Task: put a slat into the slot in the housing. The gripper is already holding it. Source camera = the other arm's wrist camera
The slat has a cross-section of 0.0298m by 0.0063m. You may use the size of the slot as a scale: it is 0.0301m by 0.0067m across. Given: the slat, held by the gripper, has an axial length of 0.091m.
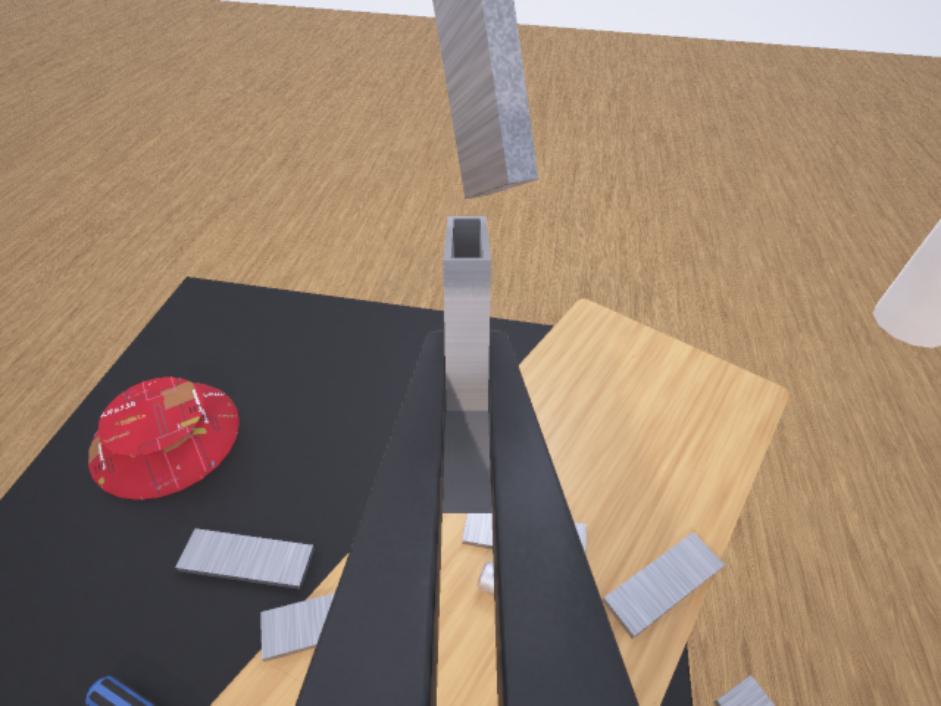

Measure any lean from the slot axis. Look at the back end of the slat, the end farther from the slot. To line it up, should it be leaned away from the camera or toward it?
Toward it
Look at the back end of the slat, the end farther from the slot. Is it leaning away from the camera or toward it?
Away
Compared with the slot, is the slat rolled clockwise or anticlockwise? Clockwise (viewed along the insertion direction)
anticlockwise
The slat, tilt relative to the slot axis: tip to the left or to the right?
right
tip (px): (497, 190)
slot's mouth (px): (467, 236)
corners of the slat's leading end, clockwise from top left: (465, 199), (508, 184), (538, 179), (489, 195)
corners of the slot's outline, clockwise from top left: (453, 218), (480, 218), (483, 258), (450, 258)
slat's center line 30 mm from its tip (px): (475, 44)
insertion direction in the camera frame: [0.00, 0.87, 0.49]
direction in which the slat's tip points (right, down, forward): [0.17, 0.96, 0.22]
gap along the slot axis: 10 mm
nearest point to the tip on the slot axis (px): (467, 190)
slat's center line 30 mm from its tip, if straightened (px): (501, 34)
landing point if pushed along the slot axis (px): (496, 235)
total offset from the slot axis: 7 mm
